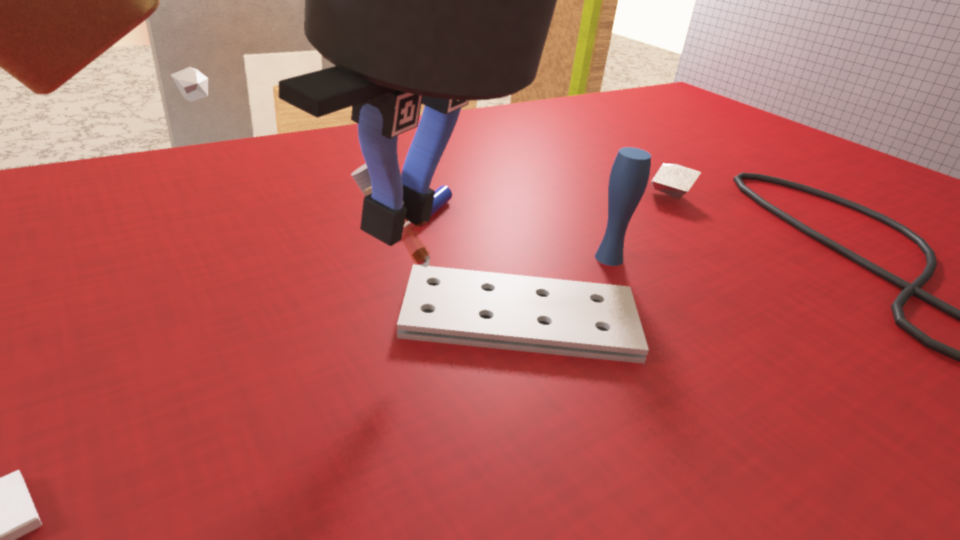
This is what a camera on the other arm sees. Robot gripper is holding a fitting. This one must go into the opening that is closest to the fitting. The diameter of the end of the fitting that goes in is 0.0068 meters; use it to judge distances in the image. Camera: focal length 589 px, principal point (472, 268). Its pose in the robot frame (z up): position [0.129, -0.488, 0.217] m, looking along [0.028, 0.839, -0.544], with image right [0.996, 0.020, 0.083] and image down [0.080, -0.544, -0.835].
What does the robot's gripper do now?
Tilt the fitting's back end 33.1 degrees right and 8.9 degrees closer to the camera, pivoting on its lower end. Move the fitting 0.001 m right and 0.002 m closer to the camera. Then push it straight in.

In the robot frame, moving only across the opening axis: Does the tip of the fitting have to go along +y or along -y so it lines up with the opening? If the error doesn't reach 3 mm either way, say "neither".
neither

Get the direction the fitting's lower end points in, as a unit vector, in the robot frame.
[0.55, -0.10, -0.83]

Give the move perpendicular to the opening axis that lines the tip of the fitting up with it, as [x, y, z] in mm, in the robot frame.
[1.5, -1.7, 0.0]
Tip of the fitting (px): (427, 265)
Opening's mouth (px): (428, 308)
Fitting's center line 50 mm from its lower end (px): (367, 173)
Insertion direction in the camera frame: [-0.08, 0.84, 0.54]
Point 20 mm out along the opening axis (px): (429, 273)
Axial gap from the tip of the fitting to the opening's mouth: 0.023 m
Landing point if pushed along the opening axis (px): (425, 305)
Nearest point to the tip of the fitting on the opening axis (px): (430, 267)
